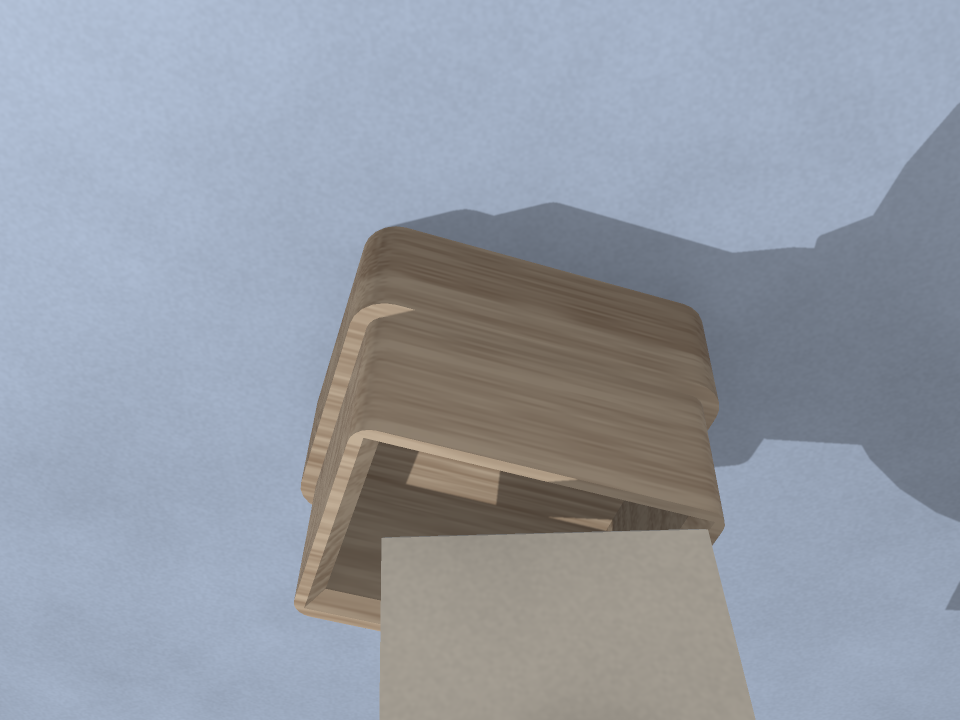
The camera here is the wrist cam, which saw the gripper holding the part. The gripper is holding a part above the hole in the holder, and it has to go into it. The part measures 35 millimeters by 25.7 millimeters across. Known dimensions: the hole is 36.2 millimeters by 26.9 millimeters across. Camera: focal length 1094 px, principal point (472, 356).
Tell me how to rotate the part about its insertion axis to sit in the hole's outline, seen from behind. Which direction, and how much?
Clockwise, 16 degrees

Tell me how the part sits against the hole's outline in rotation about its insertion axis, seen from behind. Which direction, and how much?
Counterclockwise, 16 degrees

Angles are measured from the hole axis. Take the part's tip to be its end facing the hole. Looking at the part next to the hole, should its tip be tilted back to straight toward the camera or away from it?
Its tip should be tilted back away from the camera.

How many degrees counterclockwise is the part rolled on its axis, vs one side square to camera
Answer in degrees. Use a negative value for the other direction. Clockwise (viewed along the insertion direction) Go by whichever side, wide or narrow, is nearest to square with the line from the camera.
-7

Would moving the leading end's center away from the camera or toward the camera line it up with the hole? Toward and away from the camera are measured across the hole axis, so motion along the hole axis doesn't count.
toward

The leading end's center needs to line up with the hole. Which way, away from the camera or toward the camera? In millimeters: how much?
1 mm toward

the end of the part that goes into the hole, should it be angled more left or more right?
right

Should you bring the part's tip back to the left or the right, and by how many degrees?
The right, 4°

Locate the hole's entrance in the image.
(499, 567)

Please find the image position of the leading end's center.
(537, 598)

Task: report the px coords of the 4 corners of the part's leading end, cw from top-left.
(385, 537), (702, 528), (668, 650), (391, 659)

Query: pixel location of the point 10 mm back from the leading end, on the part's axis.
(546, 677)

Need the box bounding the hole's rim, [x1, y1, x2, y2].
[323, 454, 690, 660]

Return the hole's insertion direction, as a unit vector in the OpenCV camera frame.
[0.03, -0.65, 0.76]

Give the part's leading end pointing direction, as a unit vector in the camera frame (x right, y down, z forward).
[-0.05, -0.70, 0.71]

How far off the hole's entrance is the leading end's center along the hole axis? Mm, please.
3 mm

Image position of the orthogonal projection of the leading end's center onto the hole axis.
(499, 590)

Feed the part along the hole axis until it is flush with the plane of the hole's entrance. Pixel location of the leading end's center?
(537, 575)

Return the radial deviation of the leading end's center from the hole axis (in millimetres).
5
